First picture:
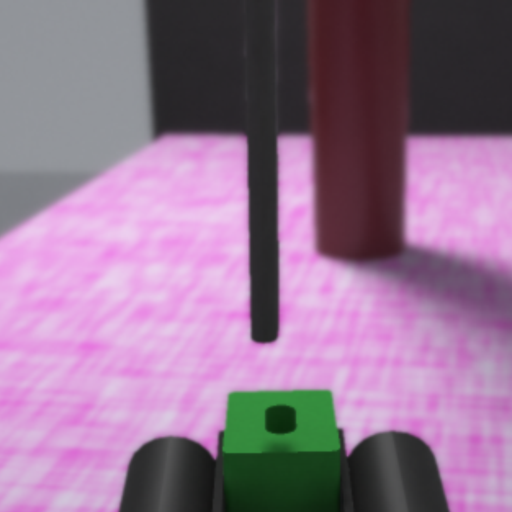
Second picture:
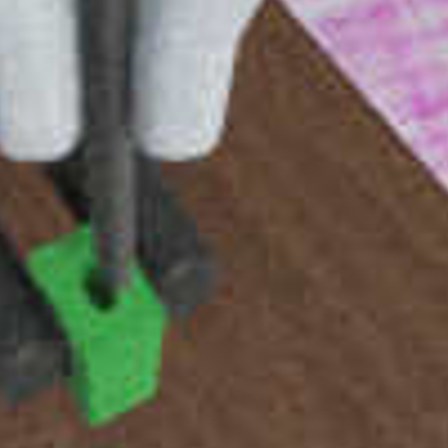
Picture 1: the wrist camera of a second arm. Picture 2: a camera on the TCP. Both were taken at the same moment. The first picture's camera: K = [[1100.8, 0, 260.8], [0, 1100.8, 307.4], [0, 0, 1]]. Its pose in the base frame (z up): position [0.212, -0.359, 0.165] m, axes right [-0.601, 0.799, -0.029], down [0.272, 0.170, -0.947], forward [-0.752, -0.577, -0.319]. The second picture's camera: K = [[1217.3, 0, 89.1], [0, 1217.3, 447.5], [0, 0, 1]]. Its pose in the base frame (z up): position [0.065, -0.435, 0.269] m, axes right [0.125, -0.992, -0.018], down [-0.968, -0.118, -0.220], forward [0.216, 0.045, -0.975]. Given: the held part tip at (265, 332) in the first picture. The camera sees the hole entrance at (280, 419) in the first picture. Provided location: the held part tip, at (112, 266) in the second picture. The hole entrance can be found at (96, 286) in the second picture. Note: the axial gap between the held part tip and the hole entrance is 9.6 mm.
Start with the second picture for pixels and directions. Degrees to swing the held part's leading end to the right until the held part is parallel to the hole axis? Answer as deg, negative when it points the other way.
-1
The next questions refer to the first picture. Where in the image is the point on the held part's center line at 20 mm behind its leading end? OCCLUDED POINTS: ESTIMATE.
(262, 153)
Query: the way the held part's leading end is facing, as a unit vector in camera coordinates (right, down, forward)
[0.01, 0.95, 0.32]
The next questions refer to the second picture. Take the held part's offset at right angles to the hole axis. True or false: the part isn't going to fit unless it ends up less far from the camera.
False
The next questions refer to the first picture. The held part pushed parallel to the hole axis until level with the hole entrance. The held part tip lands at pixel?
(267, 412)
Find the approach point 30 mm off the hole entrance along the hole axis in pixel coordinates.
(274, 152)
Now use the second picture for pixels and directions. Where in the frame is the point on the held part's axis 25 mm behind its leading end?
(109, 182)
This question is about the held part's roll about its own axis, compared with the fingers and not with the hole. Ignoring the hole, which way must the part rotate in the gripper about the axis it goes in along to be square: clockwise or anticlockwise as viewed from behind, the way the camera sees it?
clockwise
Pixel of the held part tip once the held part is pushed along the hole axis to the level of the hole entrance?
(112, 292)
